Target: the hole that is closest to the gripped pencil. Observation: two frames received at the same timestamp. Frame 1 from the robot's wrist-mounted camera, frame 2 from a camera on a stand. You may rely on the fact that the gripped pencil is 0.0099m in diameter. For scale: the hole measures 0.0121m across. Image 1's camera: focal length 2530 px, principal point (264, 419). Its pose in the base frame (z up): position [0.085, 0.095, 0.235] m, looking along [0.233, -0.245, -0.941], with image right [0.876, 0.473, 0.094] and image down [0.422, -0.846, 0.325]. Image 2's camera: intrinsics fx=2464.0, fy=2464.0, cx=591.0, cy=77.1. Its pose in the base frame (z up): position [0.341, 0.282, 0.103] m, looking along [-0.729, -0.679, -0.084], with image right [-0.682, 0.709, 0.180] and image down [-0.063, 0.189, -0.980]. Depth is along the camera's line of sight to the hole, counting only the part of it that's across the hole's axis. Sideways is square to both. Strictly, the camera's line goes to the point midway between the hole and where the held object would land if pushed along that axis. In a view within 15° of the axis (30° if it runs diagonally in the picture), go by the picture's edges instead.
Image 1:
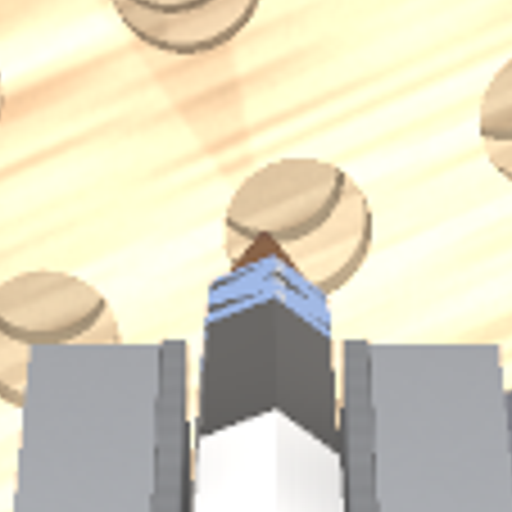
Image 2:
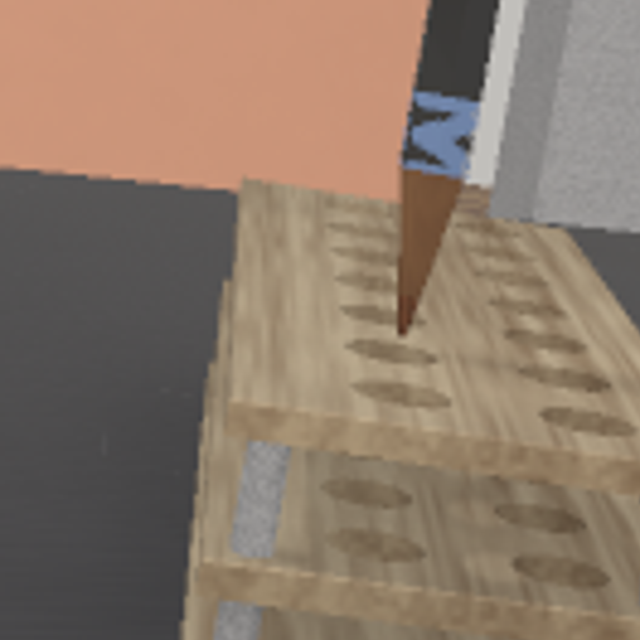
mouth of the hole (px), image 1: (297, 230)
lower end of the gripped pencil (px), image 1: (264, 236)
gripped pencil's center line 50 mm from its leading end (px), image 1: (264, 465)
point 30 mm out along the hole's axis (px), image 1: (343, 340)
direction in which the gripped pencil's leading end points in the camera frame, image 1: [0.00, -0.35, 0.94]
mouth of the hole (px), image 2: (392, 352)
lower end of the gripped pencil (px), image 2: (402, 337)
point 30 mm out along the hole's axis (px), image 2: (433, 120)
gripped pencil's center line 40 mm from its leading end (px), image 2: (459, 28)
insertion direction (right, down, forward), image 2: [-0.18, 0.98, 0.08]
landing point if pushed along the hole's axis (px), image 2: (399, 349)
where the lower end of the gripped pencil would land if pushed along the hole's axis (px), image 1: (262, 231)
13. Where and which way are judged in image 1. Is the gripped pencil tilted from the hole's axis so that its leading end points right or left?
right
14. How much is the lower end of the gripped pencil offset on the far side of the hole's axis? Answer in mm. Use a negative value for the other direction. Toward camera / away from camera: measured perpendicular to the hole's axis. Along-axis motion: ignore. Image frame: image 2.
3
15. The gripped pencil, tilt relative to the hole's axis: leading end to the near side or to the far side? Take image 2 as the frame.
near side
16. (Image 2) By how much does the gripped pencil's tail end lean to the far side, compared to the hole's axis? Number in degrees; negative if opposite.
5.6
